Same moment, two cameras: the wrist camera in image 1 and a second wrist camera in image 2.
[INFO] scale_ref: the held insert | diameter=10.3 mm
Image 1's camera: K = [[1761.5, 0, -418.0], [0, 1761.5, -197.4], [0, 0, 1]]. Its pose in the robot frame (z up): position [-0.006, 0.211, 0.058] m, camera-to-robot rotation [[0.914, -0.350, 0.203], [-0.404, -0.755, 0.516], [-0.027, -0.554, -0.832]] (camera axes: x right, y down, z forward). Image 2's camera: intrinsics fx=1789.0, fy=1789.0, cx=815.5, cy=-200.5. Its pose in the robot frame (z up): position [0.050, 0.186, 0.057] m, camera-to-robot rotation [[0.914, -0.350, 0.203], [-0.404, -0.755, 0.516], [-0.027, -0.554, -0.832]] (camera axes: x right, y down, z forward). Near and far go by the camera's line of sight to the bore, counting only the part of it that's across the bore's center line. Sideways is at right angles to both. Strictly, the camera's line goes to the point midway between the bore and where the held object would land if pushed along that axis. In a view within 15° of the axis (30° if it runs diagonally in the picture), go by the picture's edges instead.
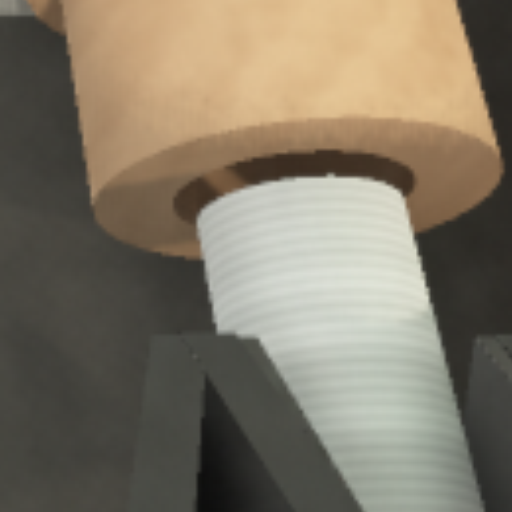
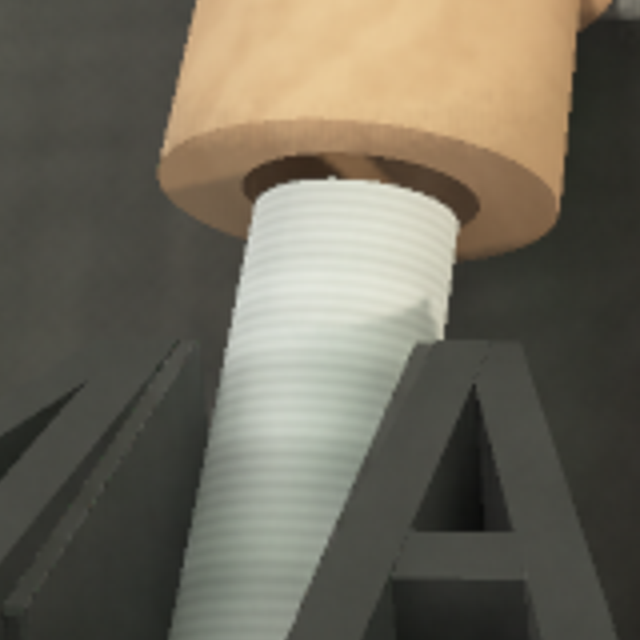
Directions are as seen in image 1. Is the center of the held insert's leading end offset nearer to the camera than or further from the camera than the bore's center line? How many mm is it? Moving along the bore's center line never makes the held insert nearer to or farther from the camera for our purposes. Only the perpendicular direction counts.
0 mm
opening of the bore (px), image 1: [291, 195]
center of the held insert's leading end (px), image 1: [298, 213]
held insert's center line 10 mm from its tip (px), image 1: [341, 407]
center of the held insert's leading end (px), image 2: [357, 217]
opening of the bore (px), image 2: [362, 198]
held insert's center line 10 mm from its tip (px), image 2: [325, 413]
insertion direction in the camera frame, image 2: [0.01, -0.83, 0.55]
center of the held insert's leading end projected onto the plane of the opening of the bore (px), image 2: [361, 195]
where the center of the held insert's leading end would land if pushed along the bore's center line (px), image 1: [294, 192]

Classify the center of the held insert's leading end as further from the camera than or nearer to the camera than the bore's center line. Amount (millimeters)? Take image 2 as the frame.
0 mm

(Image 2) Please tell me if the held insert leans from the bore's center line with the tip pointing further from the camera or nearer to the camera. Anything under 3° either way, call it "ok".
ok
